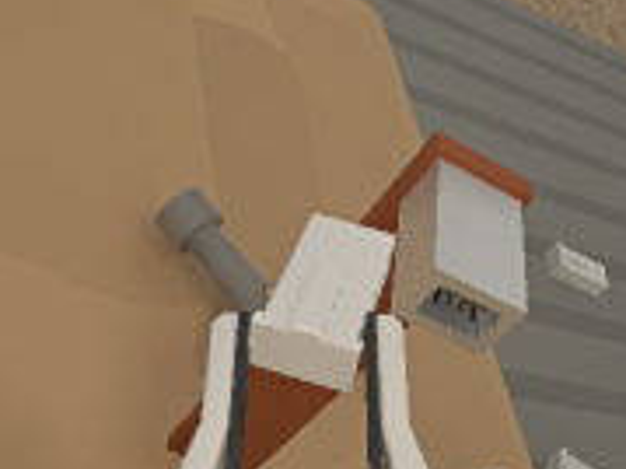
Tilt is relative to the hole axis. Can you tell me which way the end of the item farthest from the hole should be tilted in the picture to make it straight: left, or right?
Right

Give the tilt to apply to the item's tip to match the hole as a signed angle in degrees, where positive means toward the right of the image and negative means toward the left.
-9°

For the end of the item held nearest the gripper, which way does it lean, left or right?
left

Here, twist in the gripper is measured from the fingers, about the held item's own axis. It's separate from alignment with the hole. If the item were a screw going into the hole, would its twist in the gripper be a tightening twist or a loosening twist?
It would be a tightening twist of 8 degrees.

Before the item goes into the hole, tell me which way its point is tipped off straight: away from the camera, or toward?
Away

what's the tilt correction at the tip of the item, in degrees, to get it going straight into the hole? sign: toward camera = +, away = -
+5°

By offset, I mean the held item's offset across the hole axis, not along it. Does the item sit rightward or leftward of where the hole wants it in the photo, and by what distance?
Leftward, 17.9 mm

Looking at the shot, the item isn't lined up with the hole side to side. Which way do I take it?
Right

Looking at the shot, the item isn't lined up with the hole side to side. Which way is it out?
Left

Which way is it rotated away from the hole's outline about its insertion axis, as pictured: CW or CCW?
CCW

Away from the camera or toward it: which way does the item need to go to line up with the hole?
away
